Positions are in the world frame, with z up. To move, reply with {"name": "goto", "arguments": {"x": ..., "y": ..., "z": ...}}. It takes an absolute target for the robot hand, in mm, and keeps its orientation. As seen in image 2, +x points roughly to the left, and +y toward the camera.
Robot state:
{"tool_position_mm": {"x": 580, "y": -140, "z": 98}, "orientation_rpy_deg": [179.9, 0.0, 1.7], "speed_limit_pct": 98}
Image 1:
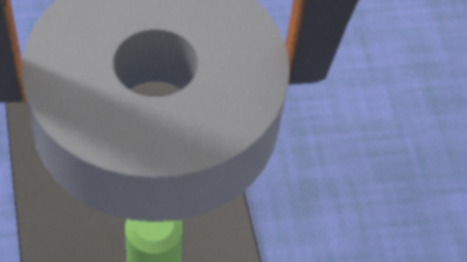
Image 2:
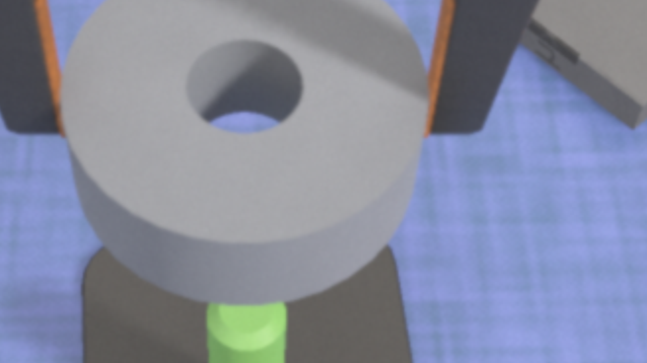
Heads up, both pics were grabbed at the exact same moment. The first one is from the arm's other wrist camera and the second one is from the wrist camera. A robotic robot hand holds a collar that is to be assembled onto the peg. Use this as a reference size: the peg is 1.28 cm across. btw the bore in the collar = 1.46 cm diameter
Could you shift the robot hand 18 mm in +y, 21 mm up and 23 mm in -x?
{"name": "goto", "arguments": {"x": 557, "y": -122, "z": 119}}

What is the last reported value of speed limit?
98%
